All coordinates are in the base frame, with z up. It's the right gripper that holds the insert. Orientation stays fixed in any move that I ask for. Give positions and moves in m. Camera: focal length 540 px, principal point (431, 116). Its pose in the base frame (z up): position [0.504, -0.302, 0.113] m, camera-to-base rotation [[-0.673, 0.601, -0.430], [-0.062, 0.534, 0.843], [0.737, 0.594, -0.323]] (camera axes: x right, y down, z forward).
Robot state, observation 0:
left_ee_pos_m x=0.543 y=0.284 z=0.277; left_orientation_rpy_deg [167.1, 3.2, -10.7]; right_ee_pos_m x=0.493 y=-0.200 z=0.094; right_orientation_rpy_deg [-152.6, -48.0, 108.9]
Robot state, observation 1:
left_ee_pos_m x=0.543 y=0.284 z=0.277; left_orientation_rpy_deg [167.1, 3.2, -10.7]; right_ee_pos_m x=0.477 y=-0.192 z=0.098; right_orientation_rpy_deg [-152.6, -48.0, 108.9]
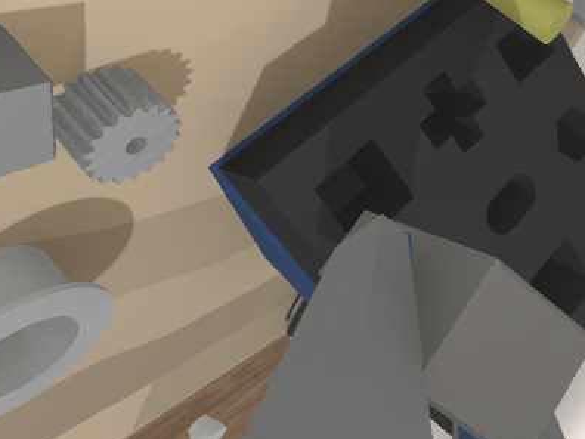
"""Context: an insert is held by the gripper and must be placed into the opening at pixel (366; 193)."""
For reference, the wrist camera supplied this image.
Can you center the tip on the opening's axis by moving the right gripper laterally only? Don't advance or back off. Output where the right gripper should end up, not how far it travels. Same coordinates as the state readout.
x=0.463 y=-0.200 z=0.089
